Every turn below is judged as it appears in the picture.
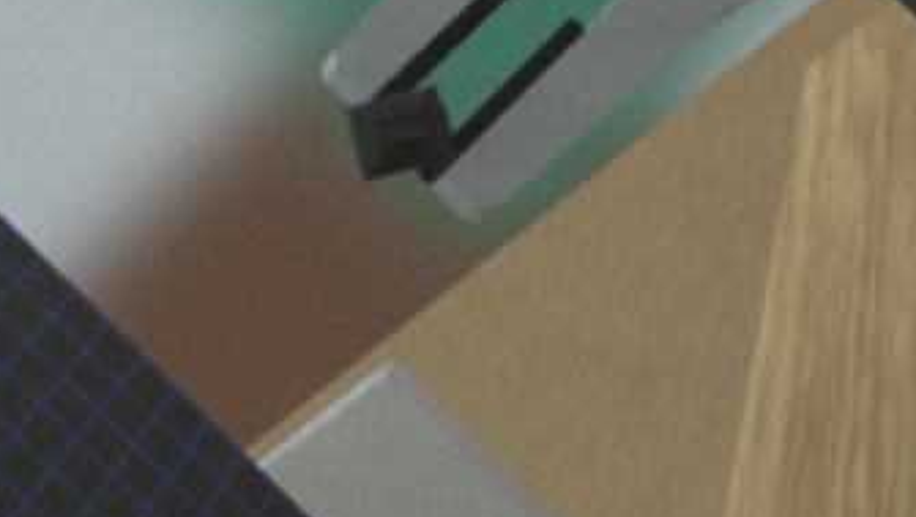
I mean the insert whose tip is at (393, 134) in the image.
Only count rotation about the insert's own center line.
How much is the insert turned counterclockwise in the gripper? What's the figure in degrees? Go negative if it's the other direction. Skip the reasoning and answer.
-31

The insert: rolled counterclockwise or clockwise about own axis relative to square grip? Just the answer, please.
clockwise
